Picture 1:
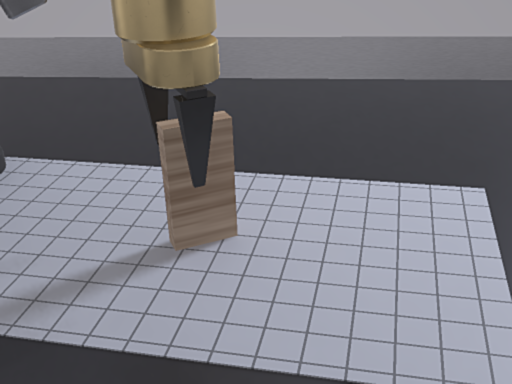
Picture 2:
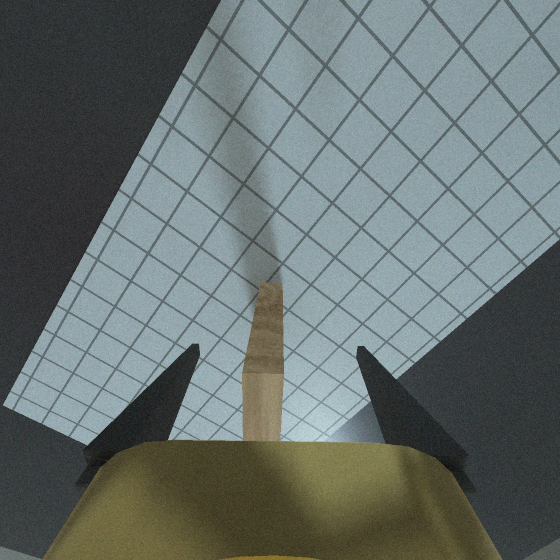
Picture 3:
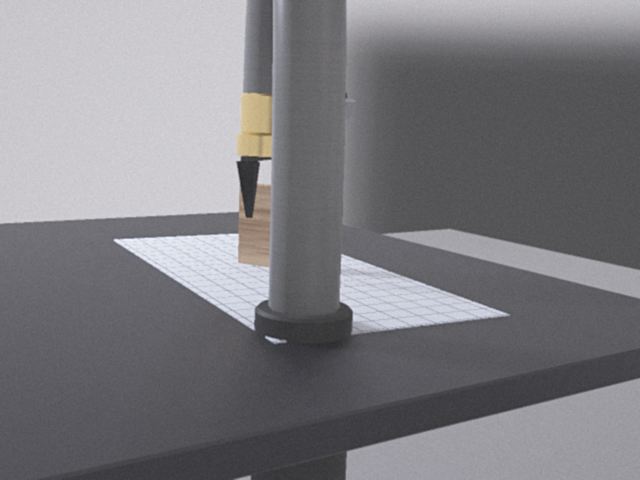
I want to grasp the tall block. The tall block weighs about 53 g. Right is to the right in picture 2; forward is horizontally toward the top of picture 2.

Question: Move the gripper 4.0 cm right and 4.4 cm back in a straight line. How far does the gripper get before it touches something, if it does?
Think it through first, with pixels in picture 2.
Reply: Path of the gripper's tip: [278, 350] to [344, 412]
Height above the table: 6.6 cm to 6.6 cm
After 4.0 cm, a finger hits the tall block at [243, 462].
Answer: About 4.0 cm
